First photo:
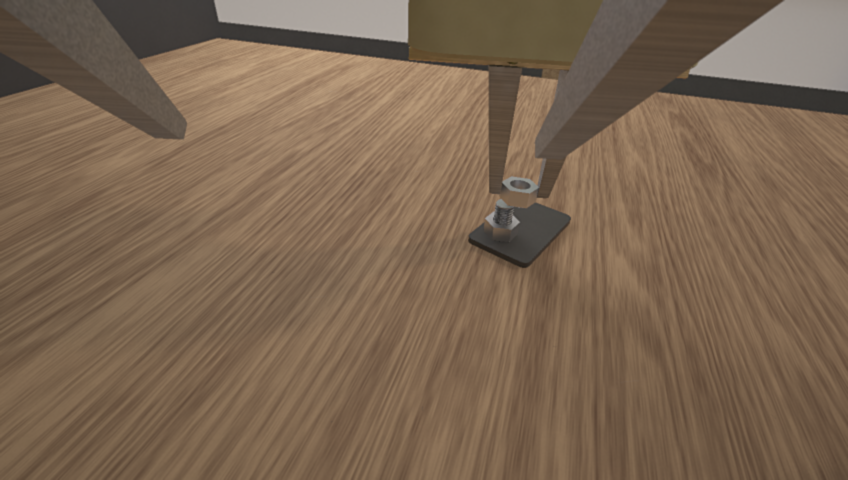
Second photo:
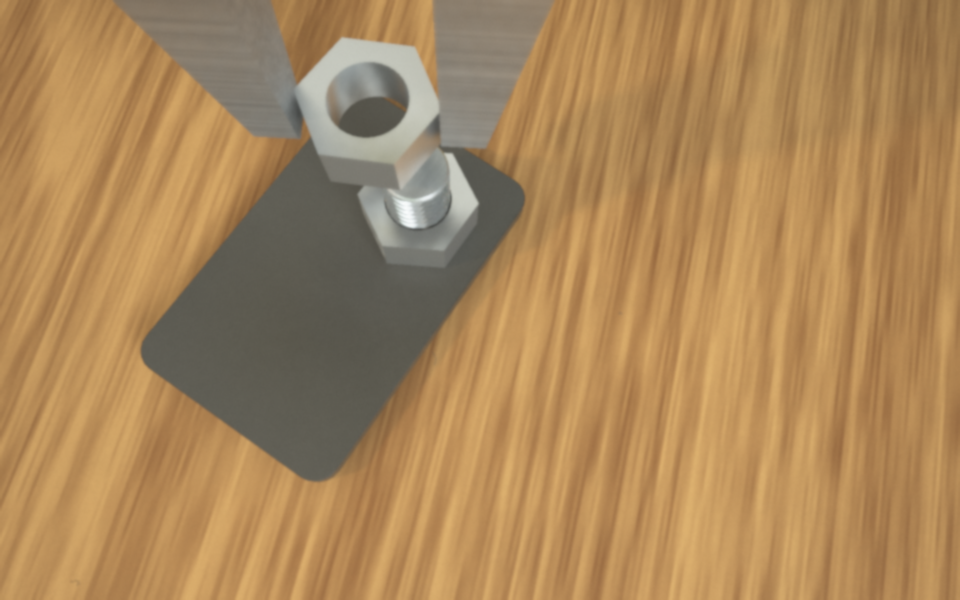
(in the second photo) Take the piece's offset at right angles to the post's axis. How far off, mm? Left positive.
5.2 mm
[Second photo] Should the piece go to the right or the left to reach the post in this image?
The right
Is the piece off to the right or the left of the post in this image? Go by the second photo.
The left
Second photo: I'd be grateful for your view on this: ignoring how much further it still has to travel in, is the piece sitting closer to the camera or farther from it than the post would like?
farther
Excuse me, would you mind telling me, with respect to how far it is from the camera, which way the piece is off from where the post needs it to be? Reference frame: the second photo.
Too far from the camera
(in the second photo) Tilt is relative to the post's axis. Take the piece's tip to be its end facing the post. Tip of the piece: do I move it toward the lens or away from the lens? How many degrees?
Toward the lens, 1.6°
